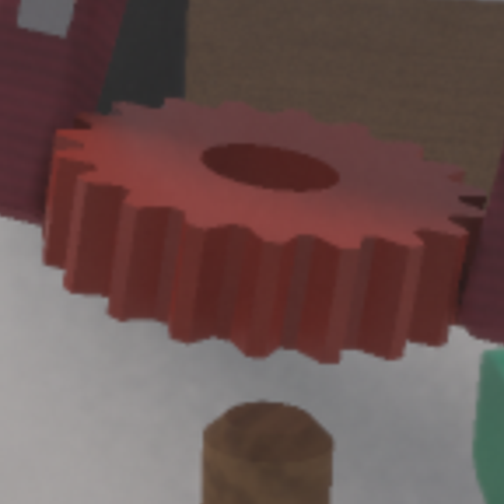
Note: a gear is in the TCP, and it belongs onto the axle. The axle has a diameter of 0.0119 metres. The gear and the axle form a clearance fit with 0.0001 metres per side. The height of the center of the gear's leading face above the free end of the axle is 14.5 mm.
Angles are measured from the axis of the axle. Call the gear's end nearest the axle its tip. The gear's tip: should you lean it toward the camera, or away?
toward

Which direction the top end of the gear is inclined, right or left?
It is inclined to the right.

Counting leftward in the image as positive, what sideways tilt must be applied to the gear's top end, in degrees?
7°
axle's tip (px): (268, 417)
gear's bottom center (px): (252, 273)
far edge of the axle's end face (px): (269, 401)
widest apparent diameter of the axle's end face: 88 px
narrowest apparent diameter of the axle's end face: 32 px
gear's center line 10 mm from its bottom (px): (269, 167)
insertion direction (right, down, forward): [0.00, 0.97, 0.26]
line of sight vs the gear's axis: 69°
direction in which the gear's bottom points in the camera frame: [-0.11, 0.94, 0.32]
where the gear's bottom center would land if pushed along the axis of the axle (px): (246, 427)
